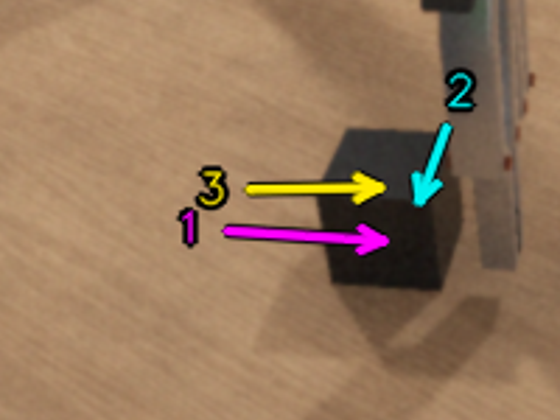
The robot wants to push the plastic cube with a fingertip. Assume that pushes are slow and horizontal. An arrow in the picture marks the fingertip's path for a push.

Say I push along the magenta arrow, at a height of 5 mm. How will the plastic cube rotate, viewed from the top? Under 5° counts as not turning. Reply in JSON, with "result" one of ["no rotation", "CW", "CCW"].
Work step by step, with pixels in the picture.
The push goes from (227, 230) to (382, 240).
In the picture, it goes mostly right.
The center of mass is at (393, 208). Projected to the push's height, it's at (398, 240).
The push's line passes through the center of mass.
Pushing right, through the center of mass, slides it with almost no turn.
Answer: {"result": "no rotation"}
